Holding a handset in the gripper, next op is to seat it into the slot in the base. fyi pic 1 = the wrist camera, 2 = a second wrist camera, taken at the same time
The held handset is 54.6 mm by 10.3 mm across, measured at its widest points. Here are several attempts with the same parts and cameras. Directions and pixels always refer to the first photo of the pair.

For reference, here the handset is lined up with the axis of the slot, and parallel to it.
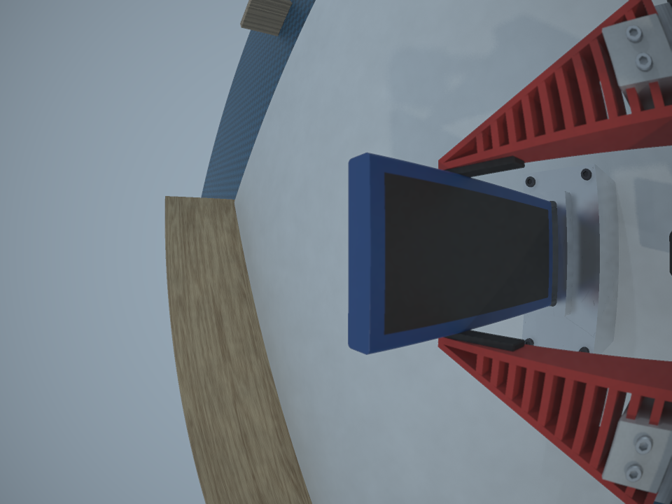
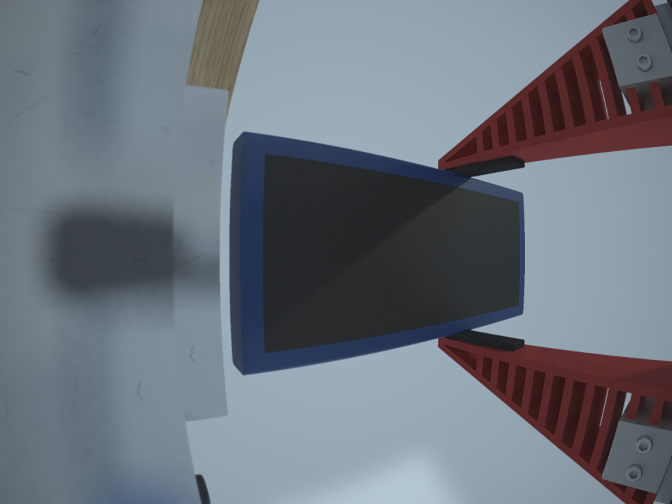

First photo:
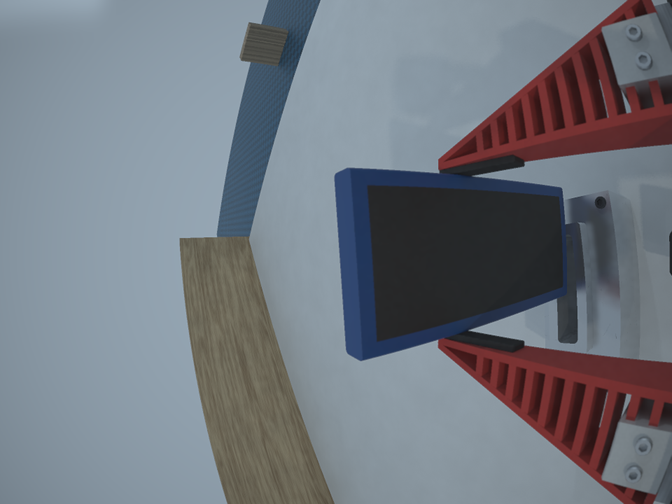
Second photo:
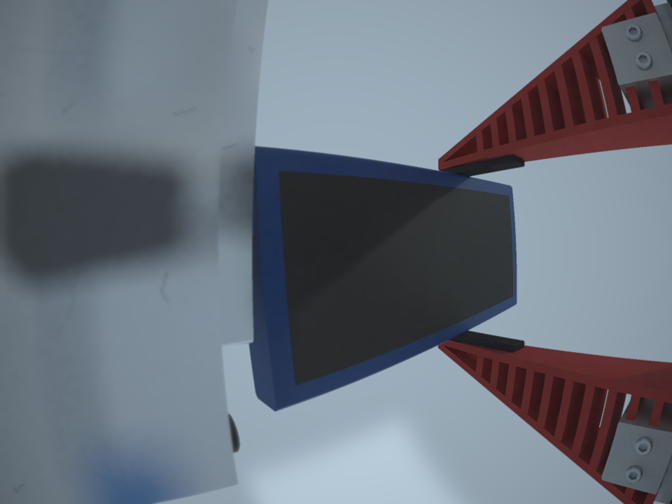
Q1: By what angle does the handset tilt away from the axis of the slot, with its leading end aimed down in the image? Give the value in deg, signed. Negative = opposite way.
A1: -2
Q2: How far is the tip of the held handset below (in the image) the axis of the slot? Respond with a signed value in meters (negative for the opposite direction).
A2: -0.0252
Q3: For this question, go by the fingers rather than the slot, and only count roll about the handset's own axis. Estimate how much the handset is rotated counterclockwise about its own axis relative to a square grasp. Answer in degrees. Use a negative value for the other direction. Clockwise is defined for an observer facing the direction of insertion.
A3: 0

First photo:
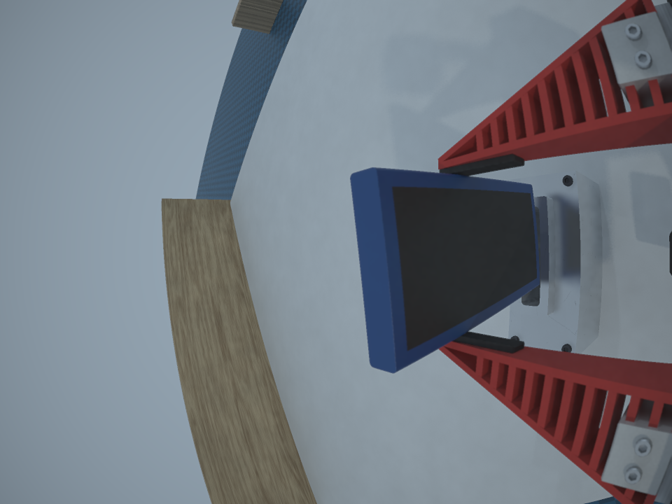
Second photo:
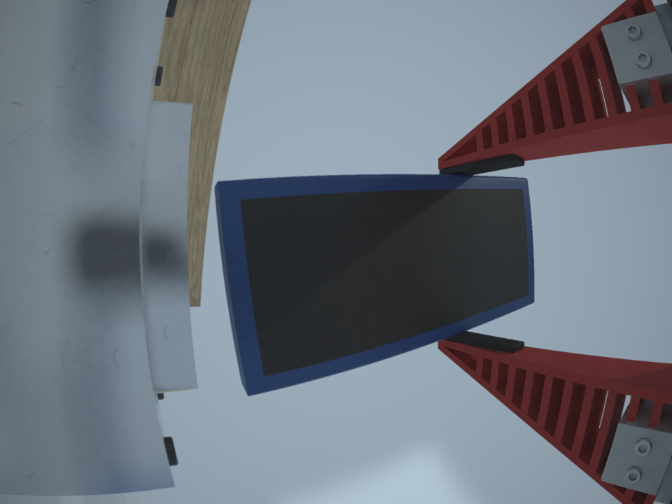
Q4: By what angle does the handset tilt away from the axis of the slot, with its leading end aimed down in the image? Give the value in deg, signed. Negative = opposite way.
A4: -6
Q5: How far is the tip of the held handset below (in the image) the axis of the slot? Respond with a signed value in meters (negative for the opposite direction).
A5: -0.0117
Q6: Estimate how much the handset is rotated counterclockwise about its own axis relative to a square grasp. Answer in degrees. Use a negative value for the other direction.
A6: +1

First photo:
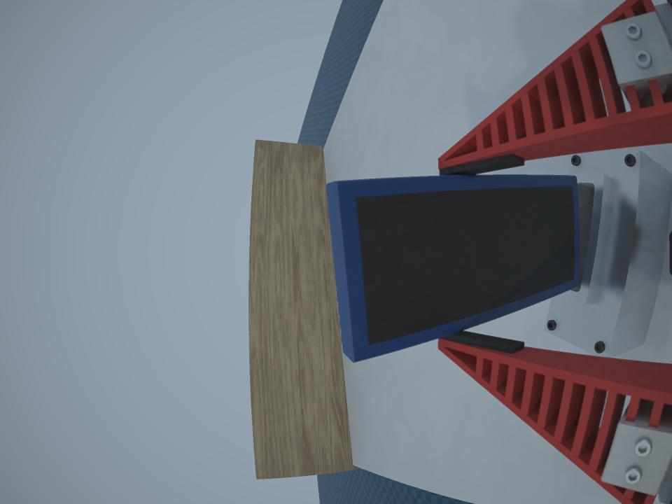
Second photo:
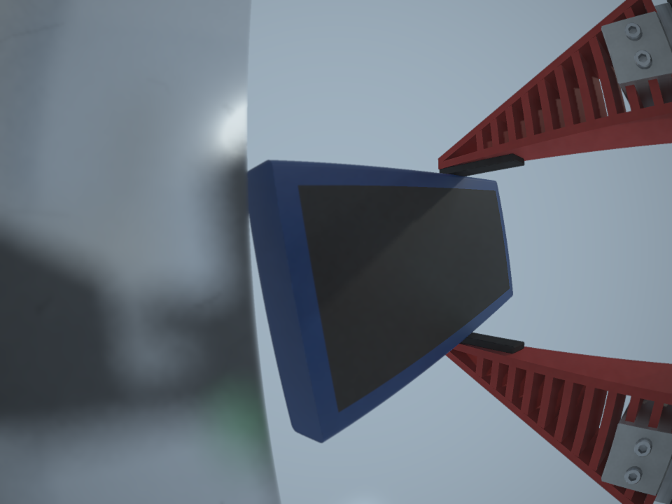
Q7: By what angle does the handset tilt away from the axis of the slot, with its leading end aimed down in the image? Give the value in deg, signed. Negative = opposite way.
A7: -10
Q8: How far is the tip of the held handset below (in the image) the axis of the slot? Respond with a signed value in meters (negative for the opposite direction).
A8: -0.0018
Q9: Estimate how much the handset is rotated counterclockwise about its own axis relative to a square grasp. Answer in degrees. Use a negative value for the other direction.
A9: -6
